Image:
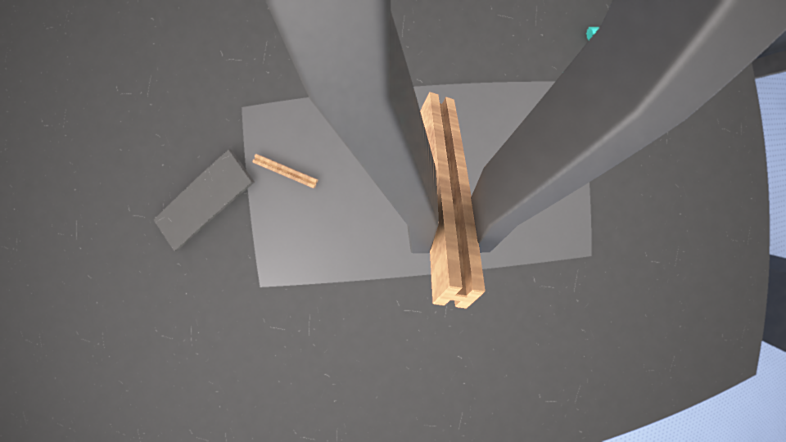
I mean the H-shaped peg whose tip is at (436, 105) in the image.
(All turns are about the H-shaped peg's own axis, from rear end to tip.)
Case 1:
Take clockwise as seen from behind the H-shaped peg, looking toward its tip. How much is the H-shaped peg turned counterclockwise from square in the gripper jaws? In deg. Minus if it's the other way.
-18.8
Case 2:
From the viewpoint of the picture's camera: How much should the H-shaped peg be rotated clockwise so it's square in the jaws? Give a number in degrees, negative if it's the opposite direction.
-18.8
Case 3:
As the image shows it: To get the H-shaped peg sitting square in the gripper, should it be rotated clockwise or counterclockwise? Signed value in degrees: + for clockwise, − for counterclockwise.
-18.8
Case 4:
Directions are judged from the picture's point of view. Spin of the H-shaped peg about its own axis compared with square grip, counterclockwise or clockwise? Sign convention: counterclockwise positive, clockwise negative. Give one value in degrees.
-18.8
